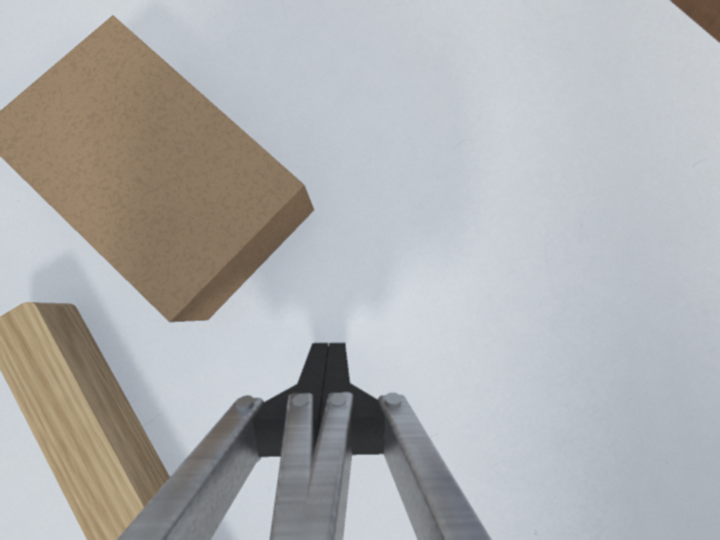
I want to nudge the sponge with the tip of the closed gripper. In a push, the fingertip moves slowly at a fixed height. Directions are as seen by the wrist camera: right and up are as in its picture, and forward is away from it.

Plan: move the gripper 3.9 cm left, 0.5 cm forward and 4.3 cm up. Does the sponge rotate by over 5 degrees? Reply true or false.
false

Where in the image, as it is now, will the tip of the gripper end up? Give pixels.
(233, 246)

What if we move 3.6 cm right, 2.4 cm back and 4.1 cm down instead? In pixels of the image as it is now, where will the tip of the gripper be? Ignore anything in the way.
(439, 515)

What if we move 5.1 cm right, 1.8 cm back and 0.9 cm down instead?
(482, 401)
